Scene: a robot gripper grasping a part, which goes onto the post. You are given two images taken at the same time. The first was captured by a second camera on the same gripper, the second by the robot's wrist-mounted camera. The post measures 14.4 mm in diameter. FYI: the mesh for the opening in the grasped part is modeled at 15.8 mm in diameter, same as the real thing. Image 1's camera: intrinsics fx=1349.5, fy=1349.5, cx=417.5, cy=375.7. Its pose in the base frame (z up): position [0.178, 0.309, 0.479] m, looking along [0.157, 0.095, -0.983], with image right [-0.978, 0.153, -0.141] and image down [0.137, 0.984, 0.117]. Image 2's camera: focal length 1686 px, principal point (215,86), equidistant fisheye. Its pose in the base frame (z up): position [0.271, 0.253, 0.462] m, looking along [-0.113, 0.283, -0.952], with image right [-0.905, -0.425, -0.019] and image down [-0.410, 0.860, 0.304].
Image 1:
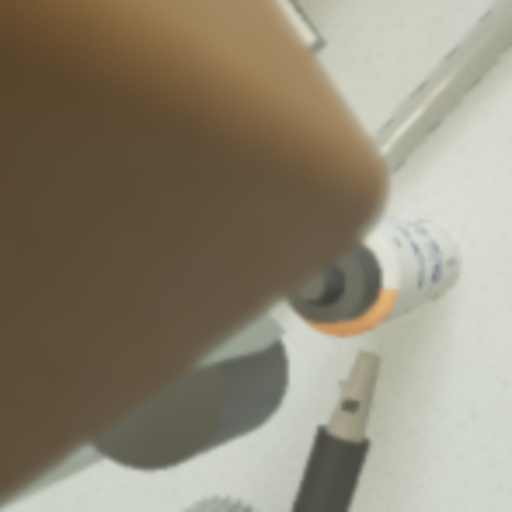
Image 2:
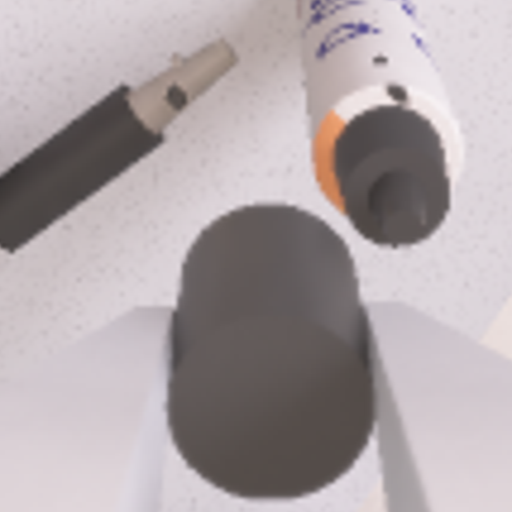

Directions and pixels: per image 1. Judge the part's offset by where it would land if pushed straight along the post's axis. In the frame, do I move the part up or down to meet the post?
up
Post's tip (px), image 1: (309,285)
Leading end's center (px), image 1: (223,369)
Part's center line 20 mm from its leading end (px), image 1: (176,382)
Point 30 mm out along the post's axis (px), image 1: (257,297)
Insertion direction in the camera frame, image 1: [0.14, -0.12, 0.98]
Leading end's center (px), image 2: (268,285)
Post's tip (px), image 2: (403,227)
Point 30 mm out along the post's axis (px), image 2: (429,343)
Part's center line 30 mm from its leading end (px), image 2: (270,406)
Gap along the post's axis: 8 mm
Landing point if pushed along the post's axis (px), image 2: (268,256)
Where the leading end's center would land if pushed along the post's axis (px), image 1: (239,363)
